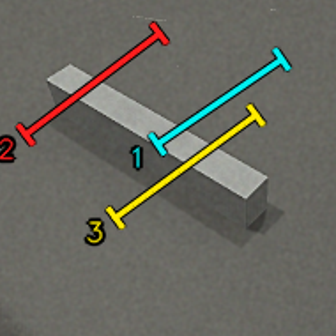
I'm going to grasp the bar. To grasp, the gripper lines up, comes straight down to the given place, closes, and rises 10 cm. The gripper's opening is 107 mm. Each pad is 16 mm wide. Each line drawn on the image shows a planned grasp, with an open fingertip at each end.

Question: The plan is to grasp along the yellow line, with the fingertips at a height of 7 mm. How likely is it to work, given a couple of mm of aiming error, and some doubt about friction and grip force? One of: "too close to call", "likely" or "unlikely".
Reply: likely
